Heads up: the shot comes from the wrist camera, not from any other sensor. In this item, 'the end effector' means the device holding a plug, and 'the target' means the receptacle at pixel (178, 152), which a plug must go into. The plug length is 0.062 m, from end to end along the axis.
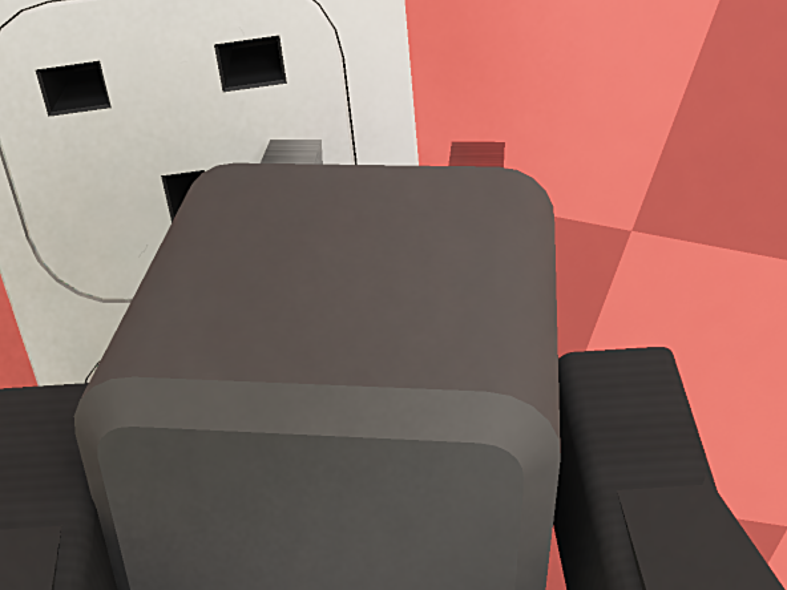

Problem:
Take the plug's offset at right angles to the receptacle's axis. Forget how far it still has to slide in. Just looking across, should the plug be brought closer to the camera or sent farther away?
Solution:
closer
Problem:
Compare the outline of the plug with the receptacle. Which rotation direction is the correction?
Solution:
Counterclockwise
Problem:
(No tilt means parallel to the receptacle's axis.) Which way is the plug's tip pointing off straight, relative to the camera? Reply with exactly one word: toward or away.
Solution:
toward
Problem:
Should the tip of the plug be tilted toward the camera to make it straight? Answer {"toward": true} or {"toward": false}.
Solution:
{"toward": false}
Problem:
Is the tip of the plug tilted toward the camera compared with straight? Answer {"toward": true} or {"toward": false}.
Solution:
{"toward": true}
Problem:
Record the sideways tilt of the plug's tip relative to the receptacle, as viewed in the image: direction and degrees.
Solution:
Right, 9°
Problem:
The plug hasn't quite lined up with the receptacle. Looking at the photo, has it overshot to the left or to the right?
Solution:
It has overshot to the right.
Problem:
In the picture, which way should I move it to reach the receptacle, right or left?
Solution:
left
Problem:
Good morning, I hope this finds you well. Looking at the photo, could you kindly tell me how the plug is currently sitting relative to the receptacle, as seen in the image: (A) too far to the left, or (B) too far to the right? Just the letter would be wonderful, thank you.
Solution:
B
